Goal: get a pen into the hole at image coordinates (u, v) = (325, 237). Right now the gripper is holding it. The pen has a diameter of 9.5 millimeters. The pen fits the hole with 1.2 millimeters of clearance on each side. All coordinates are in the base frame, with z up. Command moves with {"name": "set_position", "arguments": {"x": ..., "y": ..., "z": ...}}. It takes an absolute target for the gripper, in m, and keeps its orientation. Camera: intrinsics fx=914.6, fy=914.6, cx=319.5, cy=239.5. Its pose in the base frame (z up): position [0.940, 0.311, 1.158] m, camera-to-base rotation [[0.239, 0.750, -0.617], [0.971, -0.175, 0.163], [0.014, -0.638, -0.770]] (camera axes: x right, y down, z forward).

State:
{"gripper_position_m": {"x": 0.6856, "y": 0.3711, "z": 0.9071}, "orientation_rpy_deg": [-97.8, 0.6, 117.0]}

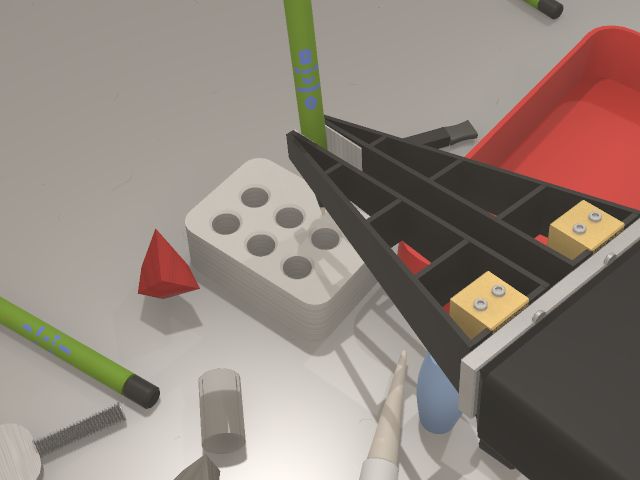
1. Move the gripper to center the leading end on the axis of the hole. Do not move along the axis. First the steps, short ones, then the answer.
Now at {"x": 0.6856, "y": 0.3711, "z": 0.9071}
Move by {"x": 0.0085, "y": -0.0012, "z": 0.0000}
x: 0.6856 + 0.0085 = 0.6941
y: 0.3711 - 0.0012 = 0.3699
z: 0.9071 + 0.0000 = 0.9071
=> {"name": "set_position", "arguments": {"x": 0.6941, "y": 0.3699, "z": 0.9071}}
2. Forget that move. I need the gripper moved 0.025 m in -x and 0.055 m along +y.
{"name": "set_position", "arguments": {"x": 0.6606, "y": 0.4261, "z": 0.9071}}
